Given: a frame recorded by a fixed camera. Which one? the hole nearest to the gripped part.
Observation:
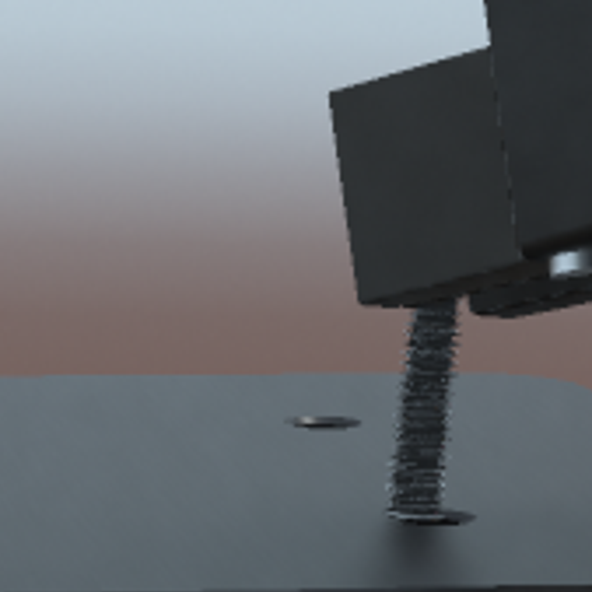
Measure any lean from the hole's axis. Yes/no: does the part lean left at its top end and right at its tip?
no

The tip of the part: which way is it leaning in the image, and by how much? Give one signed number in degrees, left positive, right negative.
5°

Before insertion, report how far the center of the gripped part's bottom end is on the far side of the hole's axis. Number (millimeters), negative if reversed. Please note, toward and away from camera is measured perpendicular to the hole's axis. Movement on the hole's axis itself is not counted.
-3.5

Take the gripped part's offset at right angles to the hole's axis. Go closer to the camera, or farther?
Farther.

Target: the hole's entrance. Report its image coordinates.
[432, 517]

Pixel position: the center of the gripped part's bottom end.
[412, 517]

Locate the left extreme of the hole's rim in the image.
[394, 516]

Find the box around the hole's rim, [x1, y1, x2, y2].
[394, 510, 470, 524]

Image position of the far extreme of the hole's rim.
[432, 510]

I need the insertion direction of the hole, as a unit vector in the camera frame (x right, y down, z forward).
[-0.02, 0.96, 0.28]

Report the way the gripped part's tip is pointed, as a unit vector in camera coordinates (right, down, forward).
[-0.11, 0.98, 0.17]

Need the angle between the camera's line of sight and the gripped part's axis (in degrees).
87°

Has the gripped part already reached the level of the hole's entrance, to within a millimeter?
Yes

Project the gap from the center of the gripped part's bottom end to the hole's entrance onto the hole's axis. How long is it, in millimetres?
0.5 mm

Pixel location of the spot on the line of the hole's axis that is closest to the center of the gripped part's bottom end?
[432, 511]

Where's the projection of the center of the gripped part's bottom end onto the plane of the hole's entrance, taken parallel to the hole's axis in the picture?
[412, 523]
